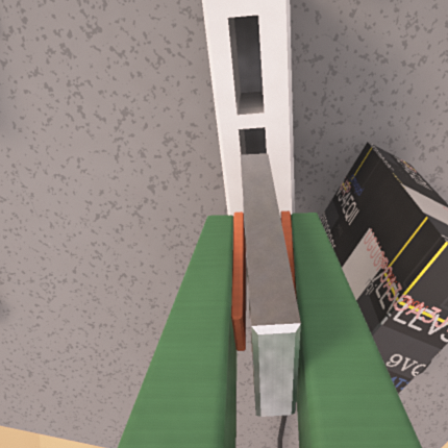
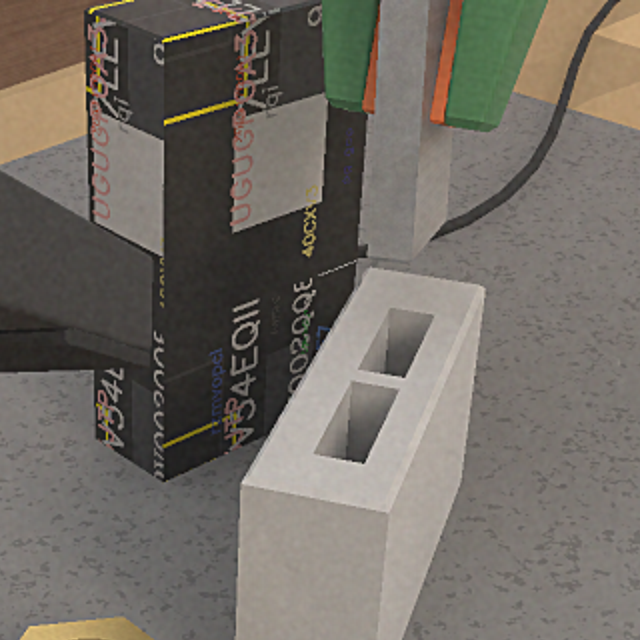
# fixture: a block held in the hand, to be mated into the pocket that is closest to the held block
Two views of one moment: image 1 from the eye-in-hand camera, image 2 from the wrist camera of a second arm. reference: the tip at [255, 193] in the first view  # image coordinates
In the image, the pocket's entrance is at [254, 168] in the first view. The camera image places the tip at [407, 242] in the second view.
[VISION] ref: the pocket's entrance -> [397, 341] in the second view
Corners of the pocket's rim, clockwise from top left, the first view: [238, 129], [265, 127], [269, 203], [245, 204]
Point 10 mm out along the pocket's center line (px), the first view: [254, 179]
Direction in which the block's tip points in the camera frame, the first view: [-0.05, -0.65, 0.76]
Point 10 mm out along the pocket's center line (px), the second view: [402, 287]
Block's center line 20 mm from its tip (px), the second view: [415, 119]
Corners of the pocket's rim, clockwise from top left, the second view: [390, 307], [435, 315], [405, 378], [357, 369]
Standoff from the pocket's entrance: 17 mm
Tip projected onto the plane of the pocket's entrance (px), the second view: [398, 337]
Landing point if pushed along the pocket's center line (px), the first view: [255, 172]

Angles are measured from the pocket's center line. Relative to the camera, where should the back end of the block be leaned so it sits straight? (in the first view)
Toward the camera

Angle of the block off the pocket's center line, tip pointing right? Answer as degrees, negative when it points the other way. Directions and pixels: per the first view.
-3.4

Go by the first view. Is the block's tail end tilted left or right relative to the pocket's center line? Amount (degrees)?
3.4 degrees right

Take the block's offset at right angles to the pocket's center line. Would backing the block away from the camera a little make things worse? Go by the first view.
Yes

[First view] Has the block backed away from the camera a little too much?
Yes
